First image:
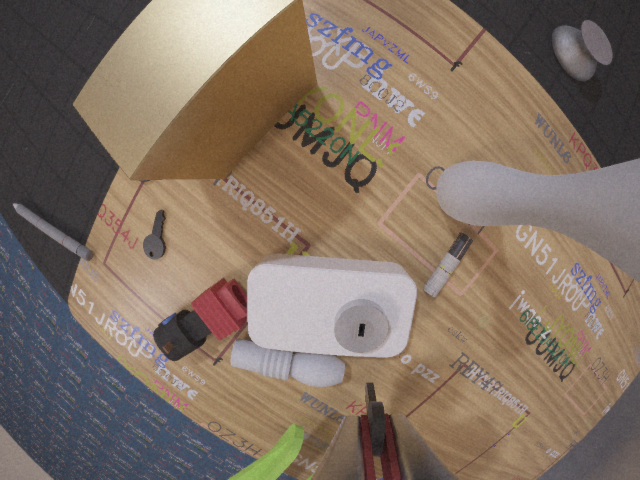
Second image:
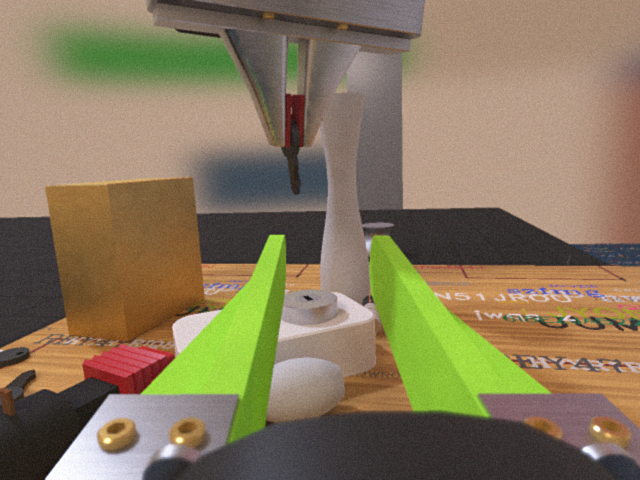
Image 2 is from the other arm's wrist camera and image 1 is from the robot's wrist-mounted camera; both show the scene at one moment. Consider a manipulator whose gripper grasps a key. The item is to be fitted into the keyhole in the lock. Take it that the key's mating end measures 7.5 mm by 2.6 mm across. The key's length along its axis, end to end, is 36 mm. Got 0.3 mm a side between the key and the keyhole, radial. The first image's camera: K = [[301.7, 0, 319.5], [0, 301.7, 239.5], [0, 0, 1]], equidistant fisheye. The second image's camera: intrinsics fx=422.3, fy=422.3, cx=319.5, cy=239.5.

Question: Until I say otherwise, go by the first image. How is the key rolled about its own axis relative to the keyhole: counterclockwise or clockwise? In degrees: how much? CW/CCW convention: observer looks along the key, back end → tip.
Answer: 2° counterclockwise
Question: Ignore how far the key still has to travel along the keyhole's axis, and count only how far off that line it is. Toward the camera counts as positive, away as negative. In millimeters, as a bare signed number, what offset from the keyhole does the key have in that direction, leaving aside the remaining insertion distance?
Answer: 3.0
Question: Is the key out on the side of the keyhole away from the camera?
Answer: No
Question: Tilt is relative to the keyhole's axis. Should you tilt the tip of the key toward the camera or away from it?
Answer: toward
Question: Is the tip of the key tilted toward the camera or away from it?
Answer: away
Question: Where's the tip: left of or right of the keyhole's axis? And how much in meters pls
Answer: 0.0011 m left
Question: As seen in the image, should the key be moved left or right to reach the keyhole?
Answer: Right
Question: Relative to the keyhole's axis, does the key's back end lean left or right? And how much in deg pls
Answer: 0°
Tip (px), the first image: [368, 386]
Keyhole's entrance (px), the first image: [361, 330]
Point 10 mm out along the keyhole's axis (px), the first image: [363, 339]
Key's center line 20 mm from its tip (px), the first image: [372, 416]
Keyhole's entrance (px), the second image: [308, 298]
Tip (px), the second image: [297, 194]
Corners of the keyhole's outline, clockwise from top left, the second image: [302, 296], [308, 295], [313, 299], [308, 300]
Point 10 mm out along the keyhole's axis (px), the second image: [307, 279]
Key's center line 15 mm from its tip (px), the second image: [293, 163]
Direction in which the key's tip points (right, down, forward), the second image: [0.14, 0.99, 0.07]
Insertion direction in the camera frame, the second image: [0.04, 0.98, 0.18]
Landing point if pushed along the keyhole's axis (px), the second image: [302, 297]
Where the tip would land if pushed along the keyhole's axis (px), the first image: [358, 325]
